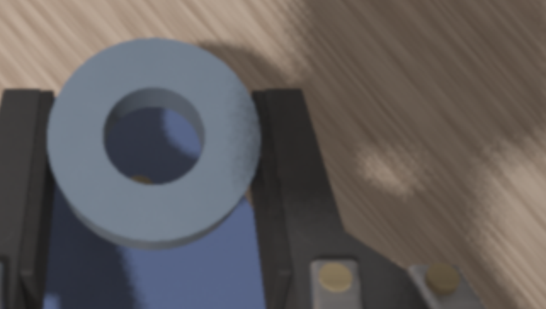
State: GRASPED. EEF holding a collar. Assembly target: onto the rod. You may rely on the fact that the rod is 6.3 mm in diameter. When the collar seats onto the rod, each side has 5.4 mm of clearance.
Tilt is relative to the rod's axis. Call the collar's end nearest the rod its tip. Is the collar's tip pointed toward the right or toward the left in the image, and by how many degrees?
Toward the right, 16°

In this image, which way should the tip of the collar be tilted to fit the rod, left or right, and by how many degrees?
Left, 16 degrees

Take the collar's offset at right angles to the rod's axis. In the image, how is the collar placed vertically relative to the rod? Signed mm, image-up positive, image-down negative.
+5.9 mm

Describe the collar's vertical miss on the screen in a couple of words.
Too far up

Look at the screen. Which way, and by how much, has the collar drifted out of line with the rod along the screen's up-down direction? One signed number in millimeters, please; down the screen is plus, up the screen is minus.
-5.9 mm
